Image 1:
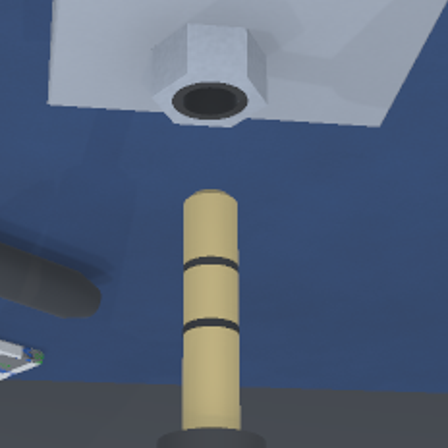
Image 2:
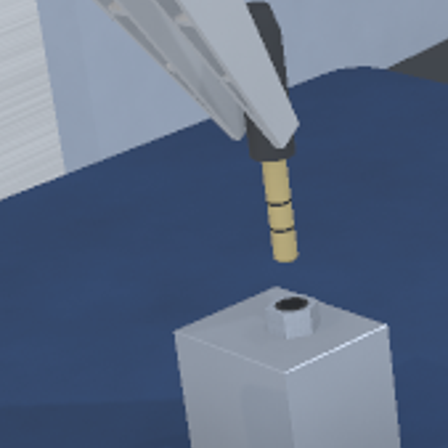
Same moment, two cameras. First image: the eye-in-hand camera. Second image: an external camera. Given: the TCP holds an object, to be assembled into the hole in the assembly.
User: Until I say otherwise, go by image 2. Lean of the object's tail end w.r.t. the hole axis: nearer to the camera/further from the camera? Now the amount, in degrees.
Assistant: 0°
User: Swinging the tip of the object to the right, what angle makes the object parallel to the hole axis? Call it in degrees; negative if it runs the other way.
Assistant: 0
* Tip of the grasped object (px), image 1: [210, 197]
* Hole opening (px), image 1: [209, 101]
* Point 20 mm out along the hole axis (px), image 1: [210, 250]
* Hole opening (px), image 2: [291, 304]
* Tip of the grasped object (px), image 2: [286, 259]
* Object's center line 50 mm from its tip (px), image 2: [263, 80]
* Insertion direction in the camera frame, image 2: [0.05, 0.88, 0.46]
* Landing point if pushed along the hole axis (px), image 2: [292, 304]
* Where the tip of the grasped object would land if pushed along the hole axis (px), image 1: [209, 101]
